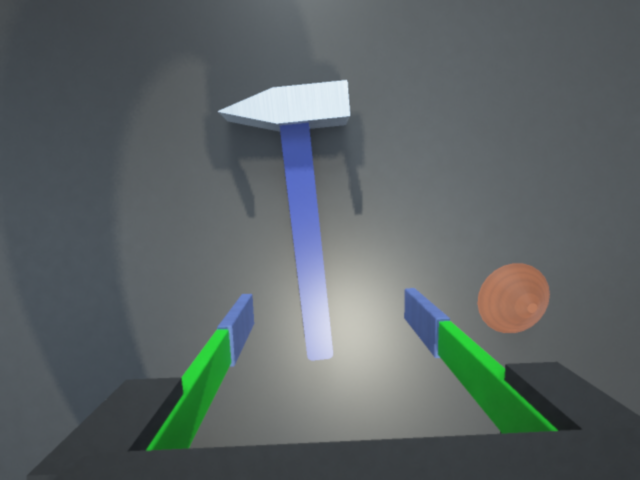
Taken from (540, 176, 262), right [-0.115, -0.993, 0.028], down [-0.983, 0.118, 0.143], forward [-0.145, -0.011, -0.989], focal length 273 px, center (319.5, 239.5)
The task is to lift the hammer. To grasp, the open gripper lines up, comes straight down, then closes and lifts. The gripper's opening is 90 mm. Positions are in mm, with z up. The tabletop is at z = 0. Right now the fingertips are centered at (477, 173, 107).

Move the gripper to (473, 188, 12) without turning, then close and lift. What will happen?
It swings in the fingers, since they grip too far from its center of mass.

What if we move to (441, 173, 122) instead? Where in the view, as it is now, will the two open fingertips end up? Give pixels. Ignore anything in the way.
(257, 382) and (417, 375)

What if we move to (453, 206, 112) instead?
(202, 357) and (354, 351)
